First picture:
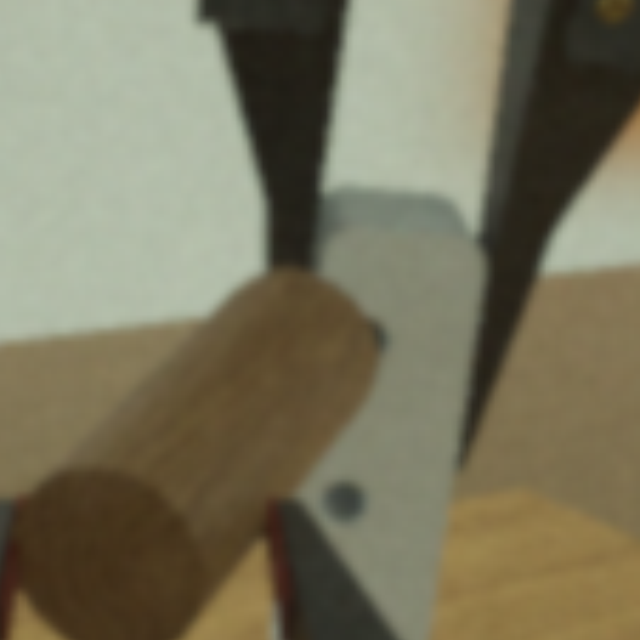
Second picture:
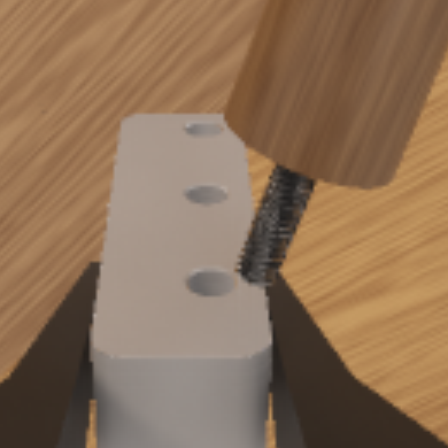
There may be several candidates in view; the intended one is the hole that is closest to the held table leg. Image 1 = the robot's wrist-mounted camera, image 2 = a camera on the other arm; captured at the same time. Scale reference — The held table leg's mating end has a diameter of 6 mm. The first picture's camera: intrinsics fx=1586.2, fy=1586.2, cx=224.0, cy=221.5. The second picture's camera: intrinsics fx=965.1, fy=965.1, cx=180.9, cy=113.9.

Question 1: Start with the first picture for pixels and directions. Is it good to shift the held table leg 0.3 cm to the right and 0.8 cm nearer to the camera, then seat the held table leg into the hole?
Not yet. That move goes the wrong way. Swing the held table leg's tail end 18° to the right and 4° further from the camera, pivoting on its tip. Move the held table leg 0.3 cm to the right and 0.8 cm further from the camera. Then slide it straight in.
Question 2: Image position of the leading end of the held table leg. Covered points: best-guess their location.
[334, 306]
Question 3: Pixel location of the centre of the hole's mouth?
[364, 341]
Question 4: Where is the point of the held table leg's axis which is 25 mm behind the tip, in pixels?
[283, 364]
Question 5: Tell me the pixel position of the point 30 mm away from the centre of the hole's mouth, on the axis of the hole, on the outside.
[380, 420]
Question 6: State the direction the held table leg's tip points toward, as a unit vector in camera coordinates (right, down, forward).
[0.32, -0.25, 0.91]
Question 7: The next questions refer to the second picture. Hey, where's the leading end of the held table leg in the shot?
[254, 275]
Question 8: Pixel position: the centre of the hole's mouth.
[211, 280]
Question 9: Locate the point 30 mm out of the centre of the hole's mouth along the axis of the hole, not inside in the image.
[214, 85]
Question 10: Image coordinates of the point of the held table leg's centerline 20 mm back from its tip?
[307, 145]
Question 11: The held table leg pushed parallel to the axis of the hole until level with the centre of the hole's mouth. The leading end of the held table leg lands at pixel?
[253, 307]
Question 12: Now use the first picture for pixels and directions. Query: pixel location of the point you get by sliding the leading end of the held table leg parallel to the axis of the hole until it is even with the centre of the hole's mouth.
[332, 295]
